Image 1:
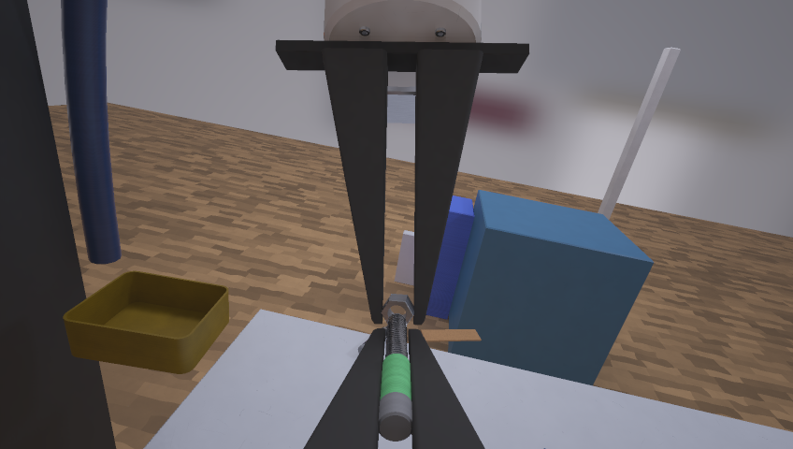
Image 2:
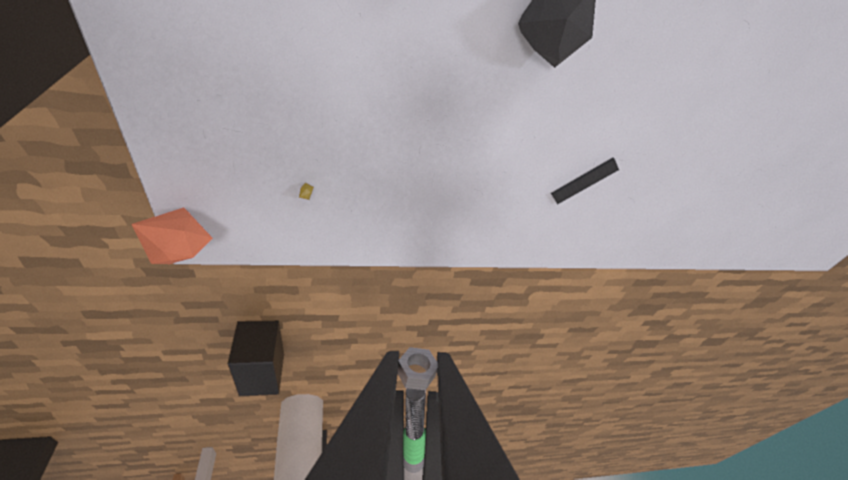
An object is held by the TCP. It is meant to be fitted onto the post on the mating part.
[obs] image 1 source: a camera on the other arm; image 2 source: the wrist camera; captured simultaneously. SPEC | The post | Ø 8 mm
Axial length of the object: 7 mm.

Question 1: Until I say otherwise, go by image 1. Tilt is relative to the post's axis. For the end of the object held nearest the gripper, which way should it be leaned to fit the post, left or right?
left
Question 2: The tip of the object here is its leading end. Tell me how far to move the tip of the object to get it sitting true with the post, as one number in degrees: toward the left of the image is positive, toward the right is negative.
-8.3°
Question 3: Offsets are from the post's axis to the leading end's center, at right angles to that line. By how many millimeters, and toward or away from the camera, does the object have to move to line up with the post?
1.4 mm toward the camera.
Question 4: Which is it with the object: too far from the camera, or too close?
Too far from the camera, 1.4 mm.
